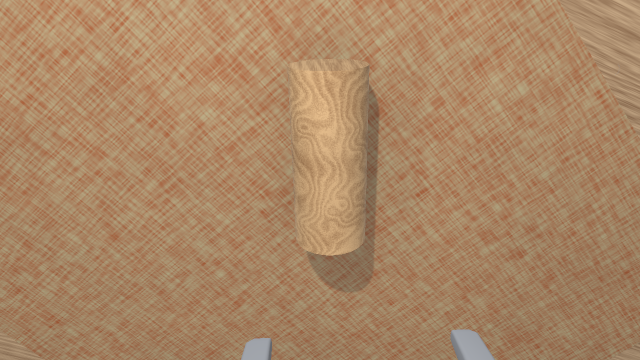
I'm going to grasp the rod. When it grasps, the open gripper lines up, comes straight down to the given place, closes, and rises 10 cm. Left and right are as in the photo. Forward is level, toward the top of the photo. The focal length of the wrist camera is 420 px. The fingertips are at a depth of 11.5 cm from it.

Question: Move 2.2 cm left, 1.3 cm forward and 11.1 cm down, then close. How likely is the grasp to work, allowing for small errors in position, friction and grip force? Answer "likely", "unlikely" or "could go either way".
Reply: unlikely

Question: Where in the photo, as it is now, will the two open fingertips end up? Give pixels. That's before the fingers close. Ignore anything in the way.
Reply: (246, 157) and (343, 153)

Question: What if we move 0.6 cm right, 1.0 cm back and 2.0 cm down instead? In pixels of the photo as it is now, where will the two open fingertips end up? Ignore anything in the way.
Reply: (297, 320) and (447, 313)

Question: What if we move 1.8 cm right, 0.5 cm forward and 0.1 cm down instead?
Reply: (338, 325) and (518, 317)

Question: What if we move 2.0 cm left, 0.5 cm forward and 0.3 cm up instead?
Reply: (192, 338) and (380, 330)

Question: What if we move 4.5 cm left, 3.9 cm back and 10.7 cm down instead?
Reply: (208, 249) and (299, 246)
